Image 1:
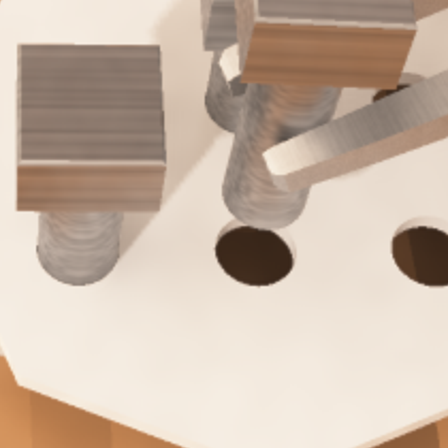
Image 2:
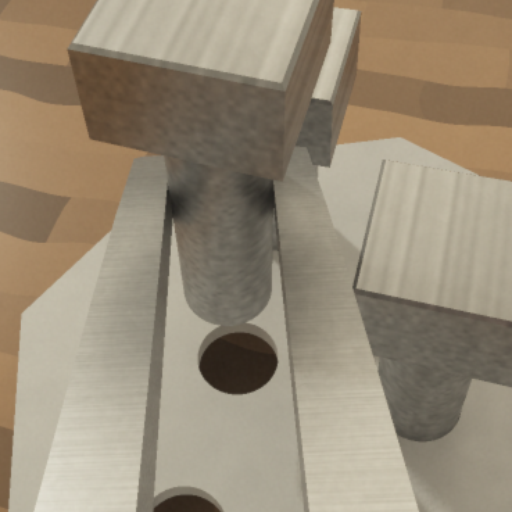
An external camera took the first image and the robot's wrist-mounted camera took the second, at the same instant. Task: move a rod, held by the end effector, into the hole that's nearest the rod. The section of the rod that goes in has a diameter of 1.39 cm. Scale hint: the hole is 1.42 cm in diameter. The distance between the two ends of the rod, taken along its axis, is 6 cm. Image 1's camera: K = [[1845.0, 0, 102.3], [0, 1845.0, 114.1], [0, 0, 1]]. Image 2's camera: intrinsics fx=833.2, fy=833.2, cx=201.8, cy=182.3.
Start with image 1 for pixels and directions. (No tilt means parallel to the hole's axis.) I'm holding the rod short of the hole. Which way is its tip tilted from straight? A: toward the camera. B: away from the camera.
A

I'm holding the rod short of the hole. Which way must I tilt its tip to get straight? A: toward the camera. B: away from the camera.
B

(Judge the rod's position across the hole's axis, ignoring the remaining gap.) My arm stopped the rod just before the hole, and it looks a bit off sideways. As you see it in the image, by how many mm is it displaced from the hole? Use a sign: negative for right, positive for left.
+1.0 mm

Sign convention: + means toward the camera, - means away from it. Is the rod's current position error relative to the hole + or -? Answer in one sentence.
The error is +.

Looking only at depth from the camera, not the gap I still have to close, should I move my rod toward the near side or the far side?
Toward the far side.
